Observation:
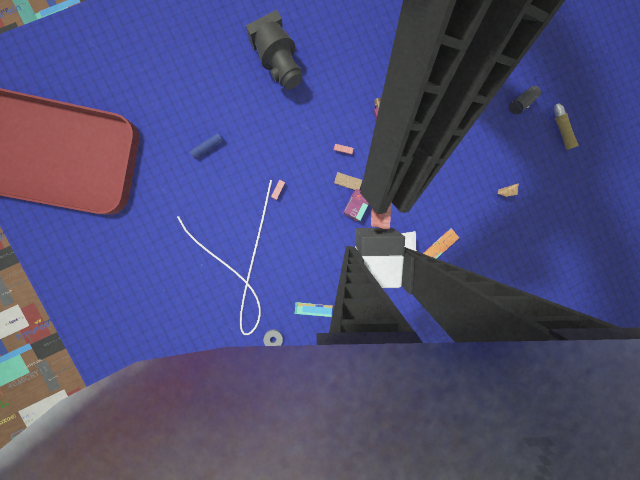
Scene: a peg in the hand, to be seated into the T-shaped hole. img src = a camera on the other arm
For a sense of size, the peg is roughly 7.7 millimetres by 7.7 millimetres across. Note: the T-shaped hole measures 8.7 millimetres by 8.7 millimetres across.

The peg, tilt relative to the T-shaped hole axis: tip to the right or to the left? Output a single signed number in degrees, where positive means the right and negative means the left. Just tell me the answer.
-1
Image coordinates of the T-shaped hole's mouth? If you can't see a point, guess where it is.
[378, 231]
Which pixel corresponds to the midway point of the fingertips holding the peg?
[383, 202]
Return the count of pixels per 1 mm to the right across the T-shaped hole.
2.2
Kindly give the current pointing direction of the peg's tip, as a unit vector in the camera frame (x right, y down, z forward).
[-0.01, 0.97, 0.24]
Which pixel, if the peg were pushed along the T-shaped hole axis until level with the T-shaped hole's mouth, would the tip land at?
[382, 233]
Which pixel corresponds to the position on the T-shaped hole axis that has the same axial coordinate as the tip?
[378, 226]
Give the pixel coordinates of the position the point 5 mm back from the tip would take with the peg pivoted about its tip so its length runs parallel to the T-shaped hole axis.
[382, 216]
